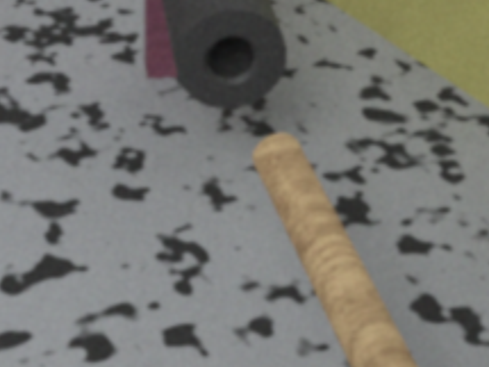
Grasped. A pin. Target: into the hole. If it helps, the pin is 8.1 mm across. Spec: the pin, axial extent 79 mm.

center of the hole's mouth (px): (231, 60)
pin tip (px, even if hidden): (274, 149)
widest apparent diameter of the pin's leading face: 39 px
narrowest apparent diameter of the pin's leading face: 27 px
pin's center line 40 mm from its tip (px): (364, 327)
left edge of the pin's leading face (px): (256, 156)
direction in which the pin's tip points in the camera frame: [-0.24, -0.66, 0.71]
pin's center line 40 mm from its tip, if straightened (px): (323, 311)
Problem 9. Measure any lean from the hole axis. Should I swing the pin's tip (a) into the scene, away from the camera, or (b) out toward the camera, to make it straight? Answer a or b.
a
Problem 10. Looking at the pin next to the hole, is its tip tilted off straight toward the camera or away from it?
Its tip is tilted off toward the camera.
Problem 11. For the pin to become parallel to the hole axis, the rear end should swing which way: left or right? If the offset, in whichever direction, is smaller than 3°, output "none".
left
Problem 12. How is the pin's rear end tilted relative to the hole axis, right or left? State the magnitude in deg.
right, 7°
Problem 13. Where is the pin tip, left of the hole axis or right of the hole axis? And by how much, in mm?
right, 2.8 mm
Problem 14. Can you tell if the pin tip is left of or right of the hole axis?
right
